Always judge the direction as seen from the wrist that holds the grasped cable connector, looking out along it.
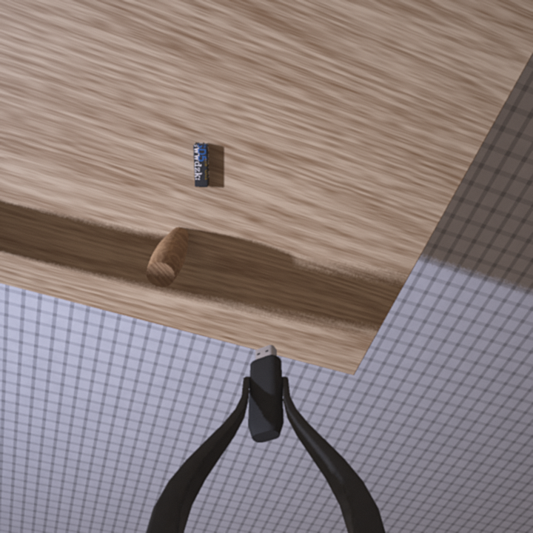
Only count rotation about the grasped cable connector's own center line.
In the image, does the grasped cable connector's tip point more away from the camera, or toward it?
Away
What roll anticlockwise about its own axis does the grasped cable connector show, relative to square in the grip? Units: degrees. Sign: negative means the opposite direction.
28
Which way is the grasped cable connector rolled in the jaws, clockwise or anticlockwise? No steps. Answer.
Anticlockwise
